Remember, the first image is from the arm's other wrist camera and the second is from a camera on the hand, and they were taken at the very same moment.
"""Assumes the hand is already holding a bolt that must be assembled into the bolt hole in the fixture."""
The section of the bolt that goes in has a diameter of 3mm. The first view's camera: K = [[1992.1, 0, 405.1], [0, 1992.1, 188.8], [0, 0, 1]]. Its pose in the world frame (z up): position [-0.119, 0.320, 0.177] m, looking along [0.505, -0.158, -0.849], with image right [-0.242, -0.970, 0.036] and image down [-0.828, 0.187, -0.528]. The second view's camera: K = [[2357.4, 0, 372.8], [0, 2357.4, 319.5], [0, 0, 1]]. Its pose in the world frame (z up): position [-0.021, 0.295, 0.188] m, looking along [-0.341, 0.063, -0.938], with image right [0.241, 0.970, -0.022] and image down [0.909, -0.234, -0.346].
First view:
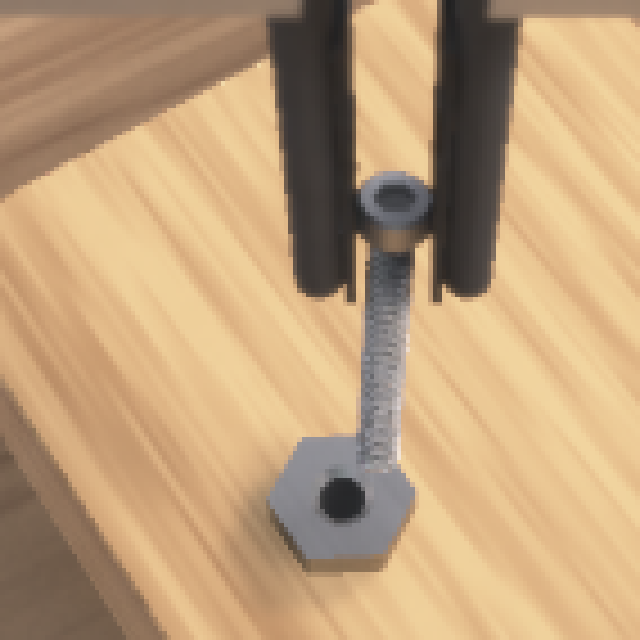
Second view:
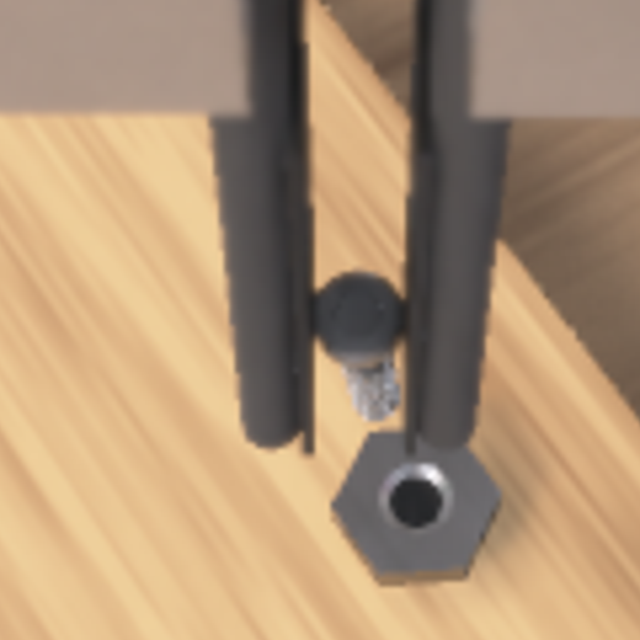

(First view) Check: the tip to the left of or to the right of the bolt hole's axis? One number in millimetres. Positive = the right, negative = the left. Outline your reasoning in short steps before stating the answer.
Tip at [377, 456], bolt hole at [342, 495]
Gap along the axis ≈ 13.0 mm
Pushed straight in, it lands at [372, 528]
Its miss has a component of 32.1 px to the right
Scale that way ≈ 13.48 px/mm
Offset = 32.1 / 13.48 = 2.4 mm
Answer: 2.4

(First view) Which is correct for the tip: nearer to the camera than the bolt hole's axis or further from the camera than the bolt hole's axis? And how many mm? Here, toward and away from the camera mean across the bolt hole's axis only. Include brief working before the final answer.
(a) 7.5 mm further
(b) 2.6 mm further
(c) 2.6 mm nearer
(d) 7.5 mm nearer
The first view: tip at [377, 456], bolt hole at [342, 495]
The second view: tip at [376, 398], bolt hole at [416, 499]
Let g be the gap along the axis, d the offset away from the first view's camera, and s the offset to the right in the first view
s ≈ 2.4 mm
In the first view it looks 2.7 mm out along the axis: 0.39 g + 0.92 d - 0.02 s = 2.7
In the second view it looks 6.1 mm out along the axis: 0.27 g - 0.96 d + 0.04 s = 6.1
Solving: g = 13.1 mm, d = -2.6 mm
Answer: c

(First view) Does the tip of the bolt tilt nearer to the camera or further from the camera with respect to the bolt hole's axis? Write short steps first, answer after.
If it were straight, the bolt would be seen about 24° from end-on
It's seen about 34° from end-on
Its rear end leans 34 - 24 = 10° further from the camera, so its tip points nearer to the camera
Answer: nearer

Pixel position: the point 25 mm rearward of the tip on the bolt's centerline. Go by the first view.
[393, 218]

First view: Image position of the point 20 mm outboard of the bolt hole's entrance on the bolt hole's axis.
[344, 374]

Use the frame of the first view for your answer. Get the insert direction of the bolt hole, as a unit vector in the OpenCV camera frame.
[-0.04, 0.53, 0.85]

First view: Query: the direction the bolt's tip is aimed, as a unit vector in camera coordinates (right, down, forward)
[-0.05, 0.66, 0.75]

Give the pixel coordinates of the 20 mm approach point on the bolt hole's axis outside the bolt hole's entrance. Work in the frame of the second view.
[414, 403]

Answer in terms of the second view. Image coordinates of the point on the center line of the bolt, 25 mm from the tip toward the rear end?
[359, 321]

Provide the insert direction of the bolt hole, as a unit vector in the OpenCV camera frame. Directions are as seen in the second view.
[0.02, 0.35, 0.94]

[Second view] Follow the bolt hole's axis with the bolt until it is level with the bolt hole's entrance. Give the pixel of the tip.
[380, 460]
